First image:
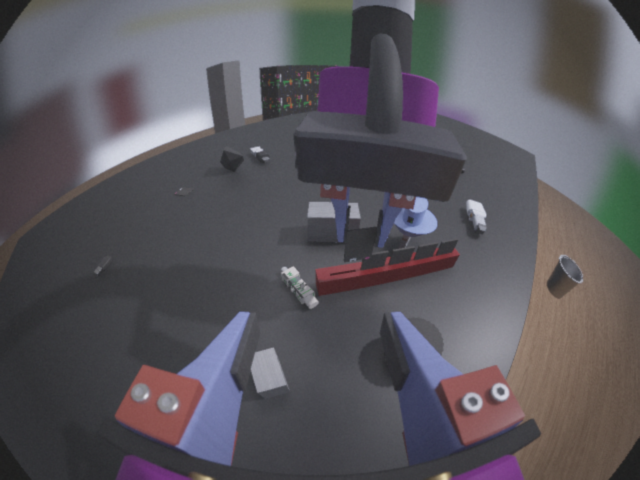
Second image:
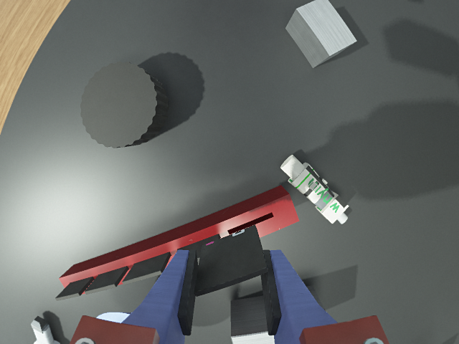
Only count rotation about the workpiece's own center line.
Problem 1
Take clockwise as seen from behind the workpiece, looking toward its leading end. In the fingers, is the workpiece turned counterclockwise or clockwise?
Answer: counterclockwise

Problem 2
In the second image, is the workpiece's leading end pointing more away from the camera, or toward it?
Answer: away
